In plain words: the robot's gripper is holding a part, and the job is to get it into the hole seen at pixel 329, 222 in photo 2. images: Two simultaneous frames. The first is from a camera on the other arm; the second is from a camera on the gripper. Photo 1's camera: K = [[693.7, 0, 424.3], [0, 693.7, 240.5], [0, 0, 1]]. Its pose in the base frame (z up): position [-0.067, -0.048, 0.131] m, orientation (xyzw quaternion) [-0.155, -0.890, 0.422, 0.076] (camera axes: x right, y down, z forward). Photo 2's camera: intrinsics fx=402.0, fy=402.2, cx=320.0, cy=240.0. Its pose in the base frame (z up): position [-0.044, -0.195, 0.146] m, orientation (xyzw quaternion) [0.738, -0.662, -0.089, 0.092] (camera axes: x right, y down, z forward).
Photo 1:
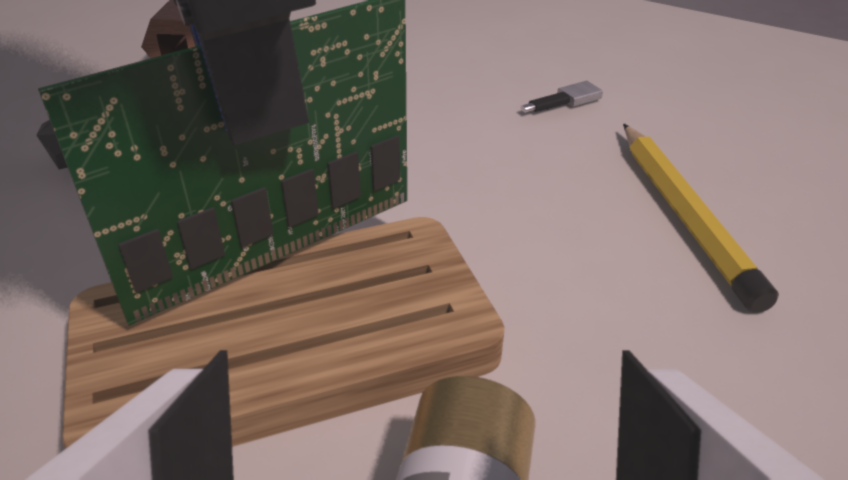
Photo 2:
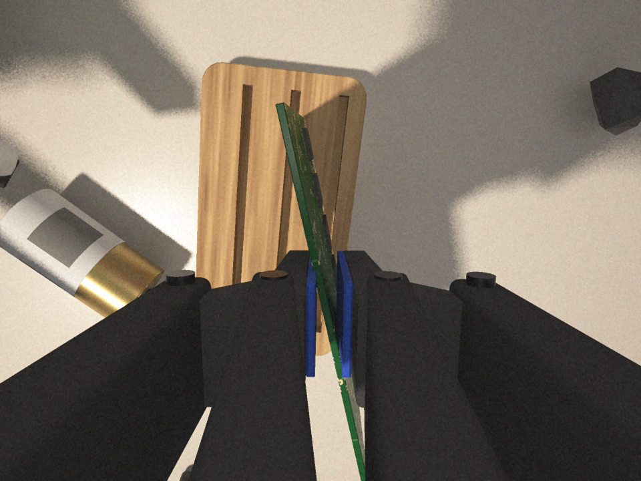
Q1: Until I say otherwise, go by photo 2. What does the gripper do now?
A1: Twist the part 18° clockwise, as seen from its rear end. Move the part 0.7 mm to the right and 5.8 mm toward the top of the picture. Then slide it straight in.
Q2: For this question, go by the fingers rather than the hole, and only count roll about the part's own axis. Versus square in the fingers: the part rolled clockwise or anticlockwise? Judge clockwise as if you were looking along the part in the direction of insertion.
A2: Anticlockwise
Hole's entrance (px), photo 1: x=262, y=267
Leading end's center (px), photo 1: x=281, y=255
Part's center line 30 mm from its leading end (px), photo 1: x=267, y=165
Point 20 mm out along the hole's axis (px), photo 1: x=251, y=209
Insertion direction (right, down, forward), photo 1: [-0.01, 0.78, 0.63]
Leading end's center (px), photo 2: x=327, y=240
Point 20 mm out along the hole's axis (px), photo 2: x=330, y=236
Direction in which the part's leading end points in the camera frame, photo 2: [0.02, -0.25, 0.97]
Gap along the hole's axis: 2.6 mm
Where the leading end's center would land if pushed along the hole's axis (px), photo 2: x=327, y=238
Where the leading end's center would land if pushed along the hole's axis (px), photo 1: x=283, y=262
